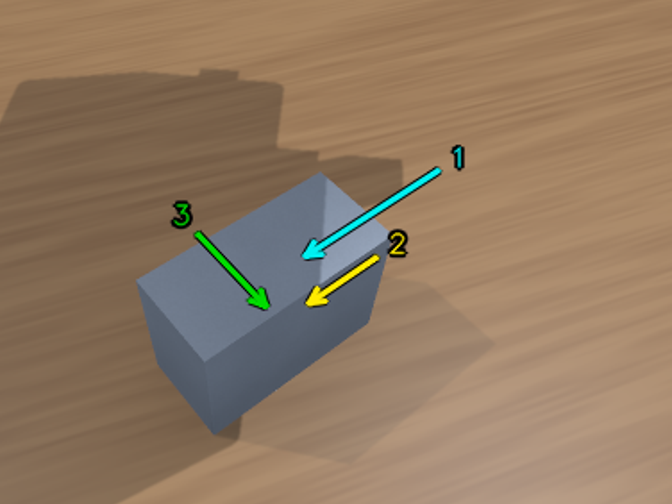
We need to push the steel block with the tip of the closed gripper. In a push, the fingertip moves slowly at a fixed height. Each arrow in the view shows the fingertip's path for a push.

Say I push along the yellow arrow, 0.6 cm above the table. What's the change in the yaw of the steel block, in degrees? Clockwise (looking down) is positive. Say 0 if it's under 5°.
0
